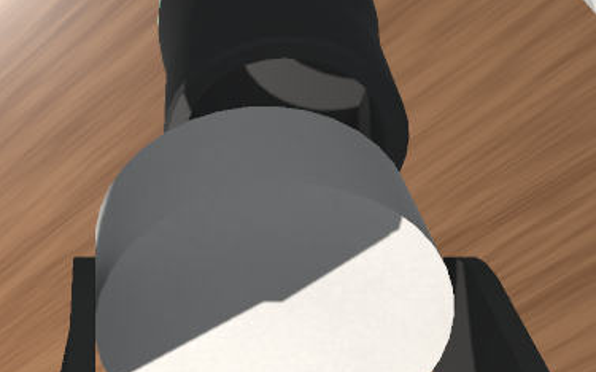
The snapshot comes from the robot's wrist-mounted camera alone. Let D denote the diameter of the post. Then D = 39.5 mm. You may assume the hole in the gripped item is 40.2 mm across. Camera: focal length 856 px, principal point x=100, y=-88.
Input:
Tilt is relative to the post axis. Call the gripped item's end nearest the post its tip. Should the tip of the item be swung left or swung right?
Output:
It should be swung right.
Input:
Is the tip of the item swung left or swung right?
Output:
It's swung left.
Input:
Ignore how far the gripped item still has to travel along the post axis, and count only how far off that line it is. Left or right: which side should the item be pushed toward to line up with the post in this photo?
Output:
right
